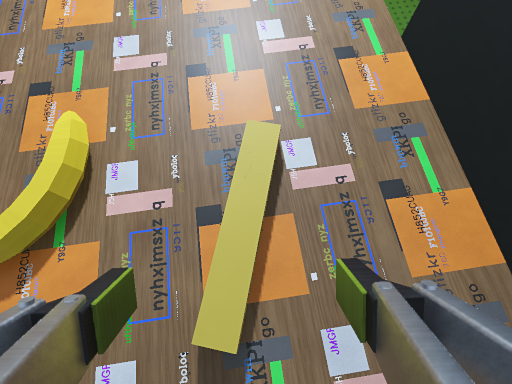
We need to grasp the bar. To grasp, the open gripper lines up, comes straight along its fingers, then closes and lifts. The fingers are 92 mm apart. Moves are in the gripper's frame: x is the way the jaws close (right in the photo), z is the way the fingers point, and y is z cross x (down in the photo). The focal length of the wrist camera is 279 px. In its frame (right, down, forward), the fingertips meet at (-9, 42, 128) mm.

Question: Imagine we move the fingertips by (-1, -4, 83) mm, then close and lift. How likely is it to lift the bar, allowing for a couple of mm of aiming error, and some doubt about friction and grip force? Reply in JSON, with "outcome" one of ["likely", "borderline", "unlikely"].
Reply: {"outcome": "borderline"}

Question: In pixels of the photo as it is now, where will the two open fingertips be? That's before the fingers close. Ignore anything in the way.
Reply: (179, 228) and (301, 224)

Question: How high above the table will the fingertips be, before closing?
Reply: 25 mm
